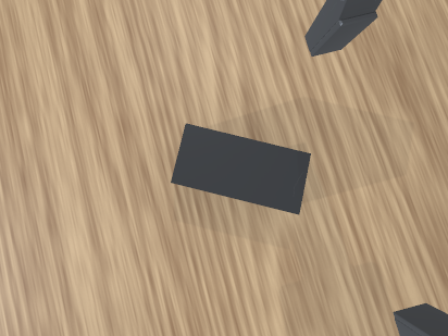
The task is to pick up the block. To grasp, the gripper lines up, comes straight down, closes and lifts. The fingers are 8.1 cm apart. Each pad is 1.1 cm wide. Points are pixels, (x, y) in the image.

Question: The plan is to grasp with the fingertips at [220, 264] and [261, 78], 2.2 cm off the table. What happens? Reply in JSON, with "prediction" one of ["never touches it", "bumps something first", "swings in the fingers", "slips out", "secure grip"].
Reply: {"prediction": "secure grip"}
